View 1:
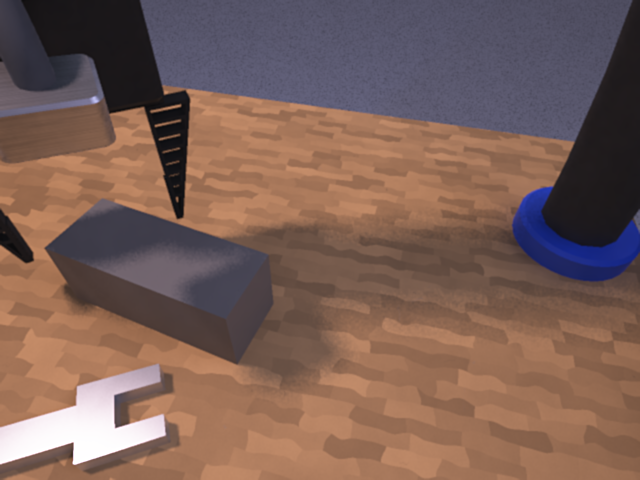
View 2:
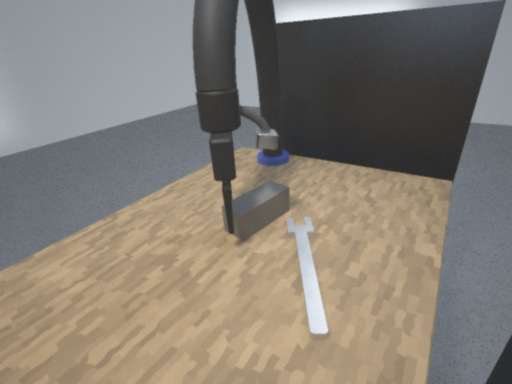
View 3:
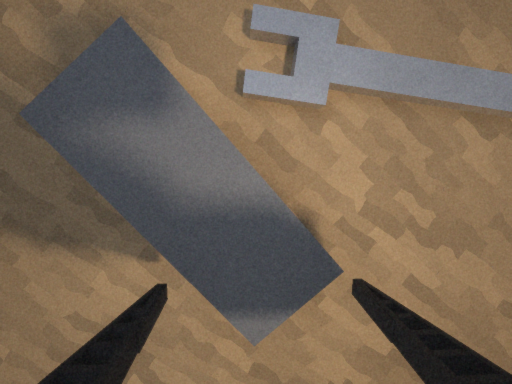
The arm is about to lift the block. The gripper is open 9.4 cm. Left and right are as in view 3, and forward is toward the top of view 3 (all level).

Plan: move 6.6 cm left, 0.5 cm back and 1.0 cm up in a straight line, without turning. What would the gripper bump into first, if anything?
The block
